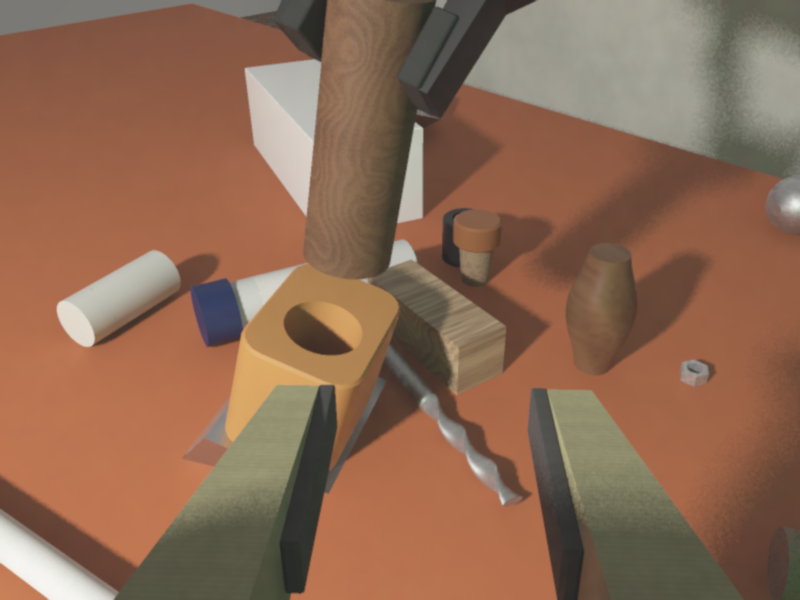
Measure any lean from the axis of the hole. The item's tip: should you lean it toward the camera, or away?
away
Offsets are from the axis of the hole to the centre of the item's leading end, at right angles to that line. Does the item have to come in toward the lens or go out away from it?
out
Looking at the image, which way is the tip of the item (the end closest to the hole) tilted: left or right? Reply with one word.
right
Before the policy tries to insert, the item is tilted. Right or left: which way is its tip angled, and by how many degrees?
Right, 6.3 degrees
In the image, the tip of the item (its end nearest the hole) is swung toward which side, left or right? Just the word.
right
